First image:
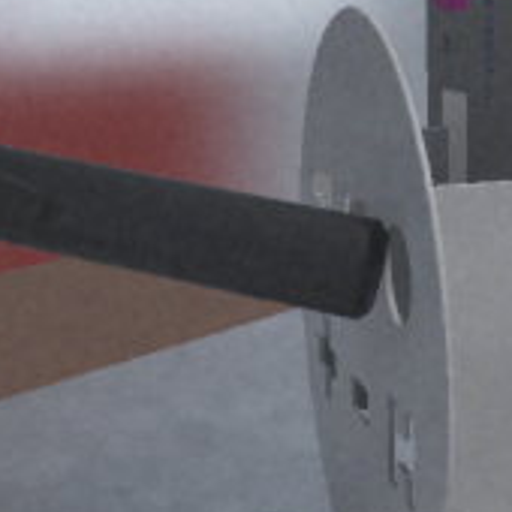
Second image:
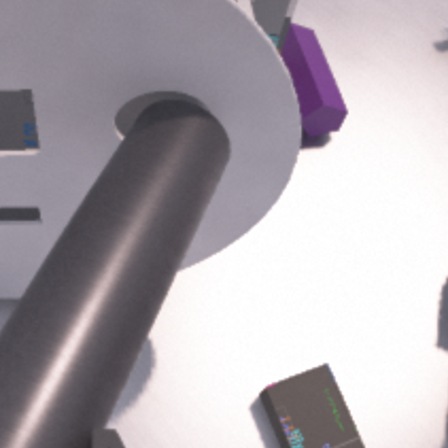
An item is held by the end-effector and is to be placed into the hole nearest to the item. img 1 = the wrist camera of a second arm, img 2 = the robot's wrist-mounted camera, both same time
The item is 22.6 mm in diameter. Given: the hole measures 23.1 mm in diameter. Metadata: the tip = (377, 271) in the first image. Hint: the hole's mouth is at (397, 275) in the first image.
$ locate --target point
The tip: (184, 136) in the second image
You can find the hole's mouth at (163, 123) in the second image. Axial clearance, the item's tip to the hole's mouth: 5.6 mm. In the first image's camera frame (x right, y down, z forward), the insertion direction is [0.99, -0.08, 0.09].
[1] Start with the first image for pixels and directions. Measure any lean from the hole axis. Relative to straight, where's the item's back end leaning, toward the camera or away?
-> It's leaning away from the camera.

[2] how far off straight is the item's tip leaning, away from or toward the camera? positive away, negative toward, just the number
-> -21.0°

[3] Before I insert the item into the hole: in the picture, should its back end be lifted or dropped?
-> Dropped

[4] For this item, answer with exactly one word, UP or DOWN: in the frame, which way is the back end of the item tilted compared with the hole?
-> UP

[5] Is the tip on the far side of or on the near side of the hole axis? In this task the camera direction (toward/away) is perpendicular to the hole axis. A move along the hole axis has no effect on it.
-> near side

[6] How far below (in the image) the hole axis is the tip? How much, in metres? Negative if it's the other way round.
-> -0.001

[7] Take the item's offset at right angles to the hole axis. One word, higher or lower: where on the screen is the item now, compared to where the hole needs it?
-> higher

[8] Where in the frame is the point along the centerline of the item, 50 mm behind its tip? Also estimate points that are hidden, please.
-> (162, 227)

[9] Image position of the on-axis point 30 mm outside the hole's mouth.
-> (264, 286)

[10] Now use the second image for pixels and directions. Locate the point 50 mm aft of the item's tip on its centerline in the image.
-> (96, 296)

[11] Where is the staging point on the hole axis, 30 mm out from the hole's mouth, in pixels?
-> (170, 232)

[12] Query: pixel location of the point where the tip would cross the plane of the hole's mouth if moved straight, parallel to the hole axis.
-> (183, 118)

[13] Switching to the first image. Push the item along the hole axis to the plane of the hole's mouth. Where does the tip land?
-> (402, 269)

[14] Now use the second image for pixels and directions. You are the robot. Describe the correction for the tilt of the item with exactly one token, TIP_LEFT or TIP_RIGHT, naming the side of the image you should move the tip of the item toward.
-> TIP_LEFT

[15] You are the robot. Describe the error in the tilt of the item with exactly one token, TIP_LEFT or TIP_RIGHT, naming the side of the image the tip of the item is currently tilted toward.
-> TIP_RIGHT
